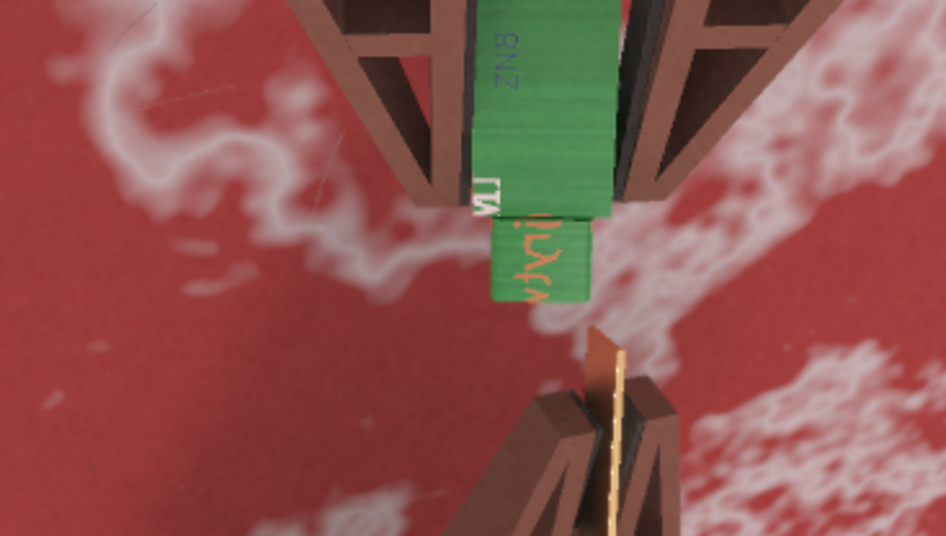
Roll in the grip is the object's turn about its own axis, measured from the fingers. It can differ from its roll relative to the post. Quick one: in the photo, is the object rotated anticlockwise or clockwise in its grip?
It's rotated clockwise in its grip.
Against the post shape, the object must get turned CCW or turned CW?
CCW
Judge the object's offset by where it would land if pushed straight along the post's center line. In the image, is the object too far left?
Yes
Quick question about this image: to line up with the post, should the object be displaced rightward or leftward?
It should be displaced rightward.
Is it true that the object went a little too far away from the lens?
No
